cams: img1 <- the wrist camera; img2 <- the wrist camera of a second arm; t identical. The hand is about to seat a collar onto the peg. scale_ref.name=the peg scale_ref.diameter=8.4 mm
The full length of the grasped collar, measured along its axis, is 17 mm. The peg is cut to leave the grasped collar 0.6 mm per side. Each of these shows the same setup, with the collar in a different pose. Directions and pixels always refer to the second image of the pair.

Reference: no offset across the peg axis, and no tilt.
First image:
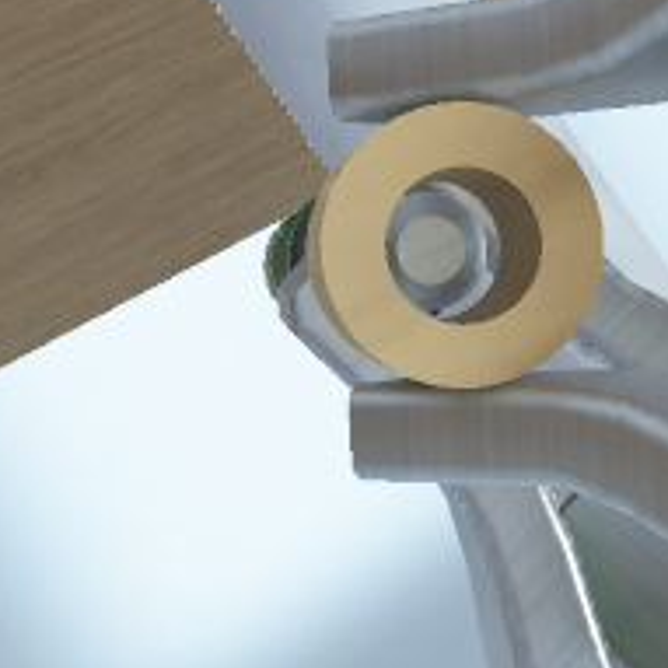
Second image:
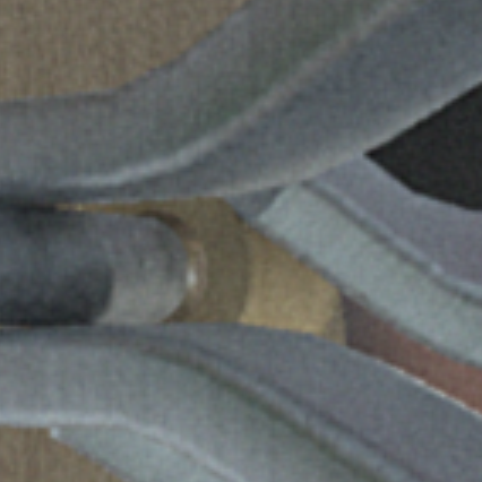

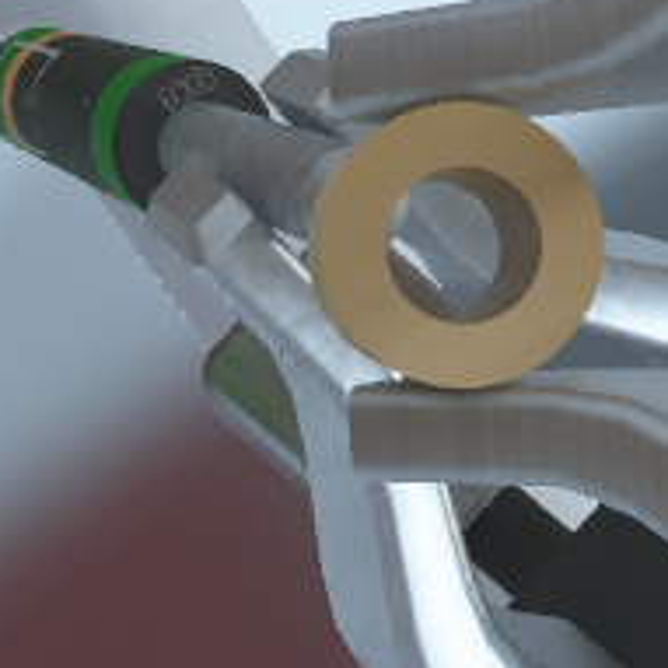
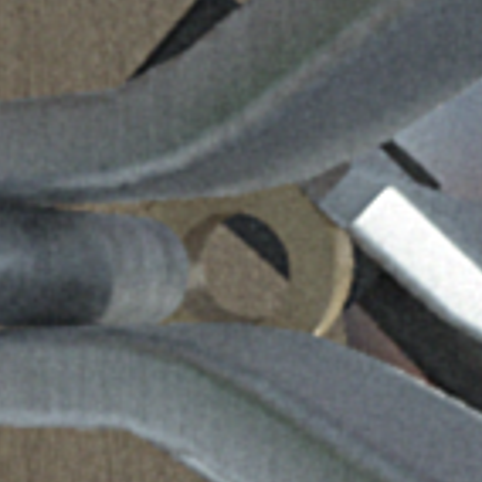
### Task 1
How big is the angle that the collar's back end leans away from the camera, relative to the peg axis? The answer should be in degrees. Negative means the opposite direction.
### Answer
19

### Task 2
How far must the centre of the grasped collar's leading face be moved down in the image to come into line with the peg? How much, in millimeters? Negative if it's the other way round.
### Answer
0
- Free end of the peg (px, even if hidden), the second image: [151, 272]

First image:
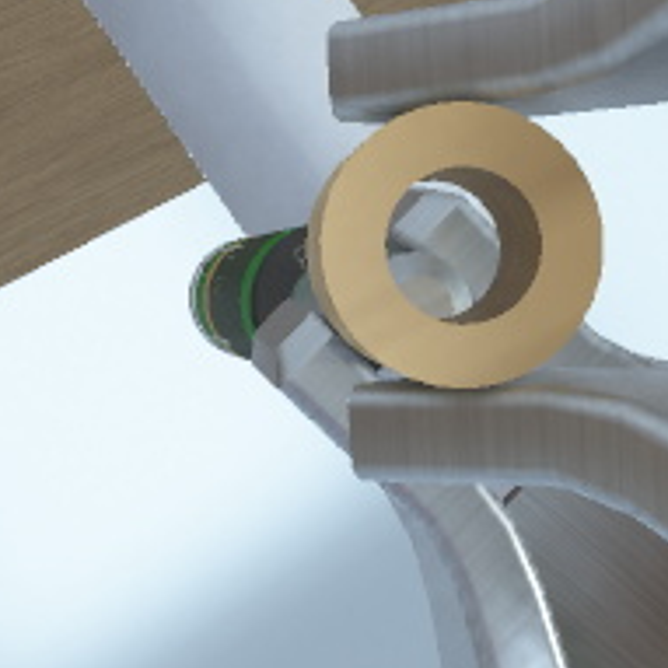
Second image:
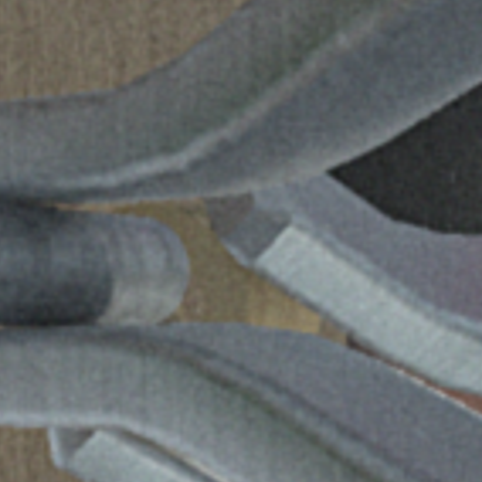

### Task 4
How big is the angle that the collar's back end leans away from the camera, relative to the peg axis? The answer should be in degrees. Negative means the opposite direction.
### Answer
3

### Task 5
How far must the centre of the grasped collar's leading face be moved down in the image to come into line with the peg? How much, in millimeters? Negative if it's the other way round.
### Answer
-3
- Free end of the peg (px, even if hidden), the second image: [151, 272]

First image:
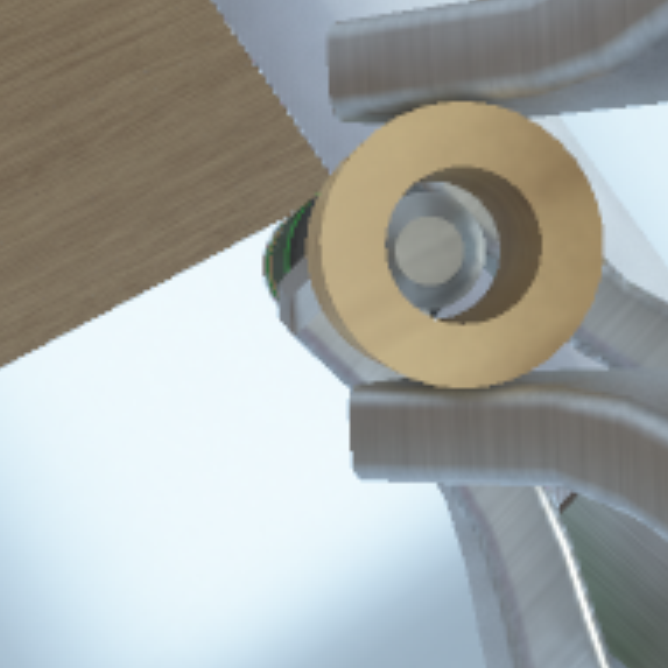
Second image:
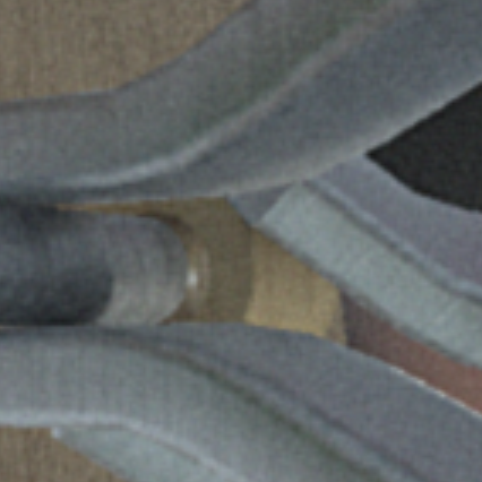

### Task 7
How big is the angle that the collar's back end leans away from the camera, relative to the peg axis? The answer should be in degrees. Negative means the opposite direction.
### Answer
0

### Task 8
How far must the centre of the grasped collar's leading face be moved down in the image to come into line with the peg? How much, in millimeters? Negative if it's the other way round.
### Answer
0
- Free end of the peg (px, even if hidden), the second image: [151, 272]
